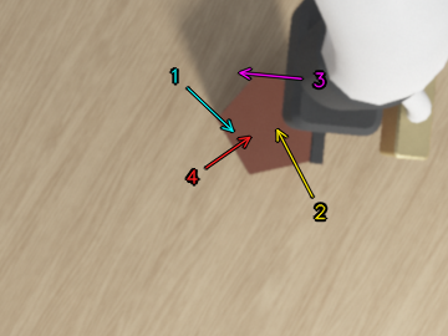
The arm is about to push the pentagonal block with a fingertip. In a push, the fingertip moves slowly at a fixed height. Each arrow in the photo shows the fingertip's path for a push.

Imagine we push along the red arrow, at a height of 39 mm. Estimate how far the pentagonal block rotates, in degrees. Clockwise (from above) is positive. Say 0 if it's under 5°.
0
